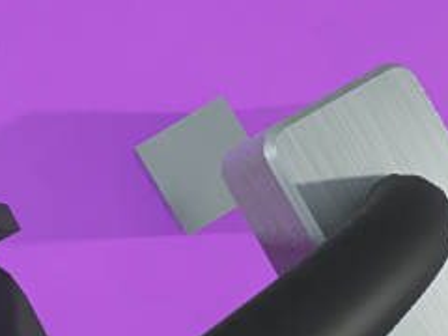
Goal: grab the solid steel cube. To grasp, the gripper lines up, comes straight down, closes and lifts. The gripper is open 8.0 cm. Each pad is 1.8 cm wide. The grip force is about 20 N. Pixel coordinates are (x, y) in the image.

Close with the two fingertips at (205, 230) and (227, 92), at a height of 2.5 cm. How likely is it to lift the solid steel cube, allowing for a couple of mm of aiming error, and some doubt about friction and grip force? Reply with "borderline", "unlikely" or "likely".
borderline
